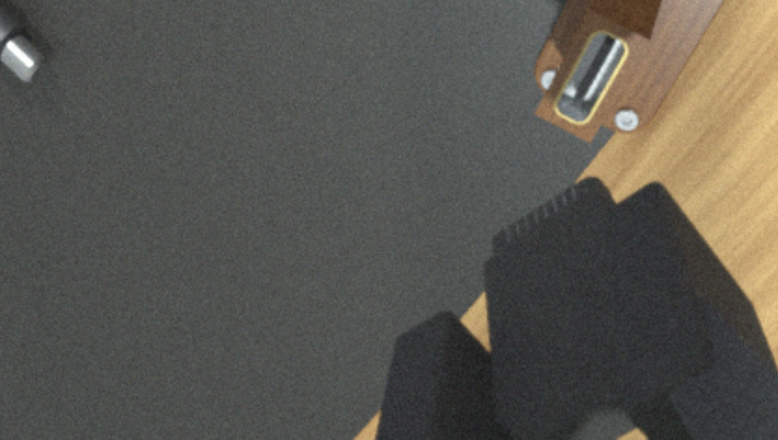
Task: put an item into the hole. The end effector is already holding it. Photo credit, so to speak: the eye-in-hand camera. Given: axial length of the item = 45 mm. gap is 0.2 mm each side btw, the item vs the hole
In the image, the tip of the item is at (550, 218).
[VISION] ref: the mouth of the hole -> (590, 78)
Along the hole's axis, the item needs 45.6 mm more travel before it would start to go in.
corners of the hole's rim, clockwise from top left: (597, 29), (629, 45), (583, 125), (553, 109)
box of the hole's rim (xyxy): [553, 29, 629, 125]
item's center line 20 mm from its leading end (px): (566, 299)
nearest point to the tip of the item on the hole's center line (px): (534, 208)
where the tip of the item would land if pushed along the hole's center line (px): (603, 86)
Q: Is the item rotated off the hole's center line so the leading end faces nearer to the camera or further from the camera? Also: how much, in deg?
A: 7° further
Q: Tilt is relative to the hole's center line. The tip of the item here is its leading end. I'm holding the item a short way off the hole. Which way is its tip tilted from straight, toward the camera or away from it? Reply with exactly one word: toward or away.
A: away
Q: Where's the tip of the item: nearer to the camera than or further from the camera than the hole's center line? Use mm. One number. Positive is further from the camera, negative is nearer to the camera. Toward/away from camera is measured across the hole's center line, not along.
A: 1
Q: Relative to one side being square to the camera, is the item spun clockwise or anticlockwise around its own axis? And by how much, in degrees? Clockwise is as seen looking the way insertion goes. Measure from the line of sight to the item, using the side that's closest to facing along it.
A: 26° anticlockwise
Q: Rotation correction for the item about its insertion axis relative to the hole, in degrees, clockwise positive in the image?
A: -30
